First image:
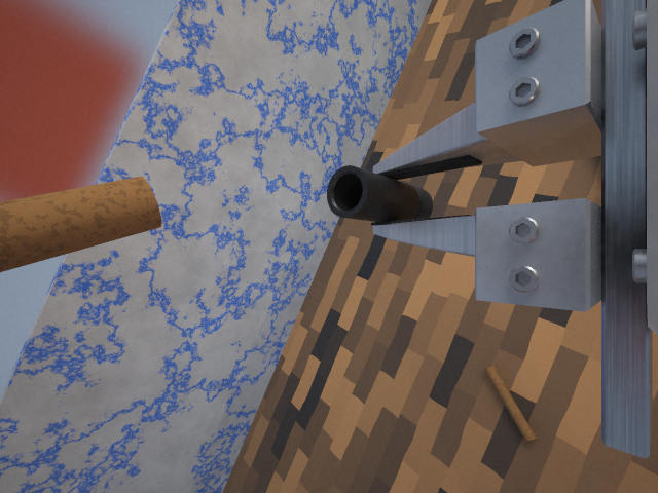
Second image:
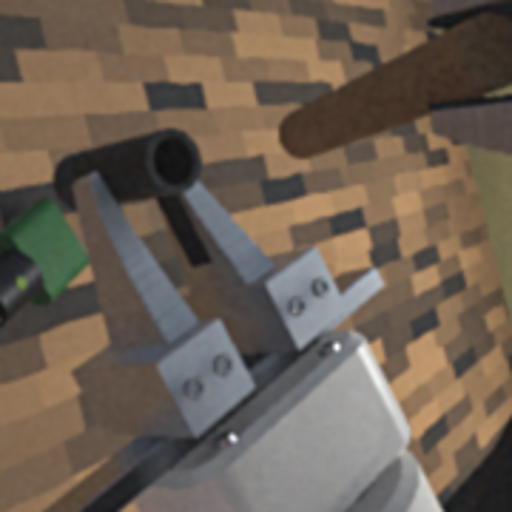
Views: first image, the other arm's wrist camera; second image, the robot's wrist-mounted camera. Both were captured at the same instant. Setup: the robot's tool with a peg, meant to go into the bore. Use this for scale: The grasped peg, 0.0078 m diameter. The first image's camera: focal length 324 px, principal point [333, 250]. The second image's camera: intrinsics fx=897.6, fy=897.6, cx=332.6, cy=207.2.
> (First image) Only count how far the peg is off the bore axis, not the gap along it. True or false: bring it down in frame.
False

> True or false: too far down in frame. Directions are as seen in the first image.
True

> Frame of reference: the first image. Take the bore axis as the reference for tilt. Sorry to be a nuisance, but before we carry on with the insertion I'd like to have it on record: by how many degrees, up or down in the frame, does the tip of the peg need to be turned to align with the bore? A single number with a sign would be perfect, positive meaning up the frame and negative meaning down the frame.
-21.3°

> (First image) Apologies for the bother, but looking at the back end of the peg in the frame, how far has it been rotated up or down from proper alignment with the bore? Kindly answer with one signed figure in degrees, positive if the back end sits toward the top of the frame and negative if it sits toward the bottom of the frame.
-21.3°

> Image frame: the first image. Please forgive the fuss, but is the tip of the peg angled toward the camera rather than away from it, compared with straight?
Yes
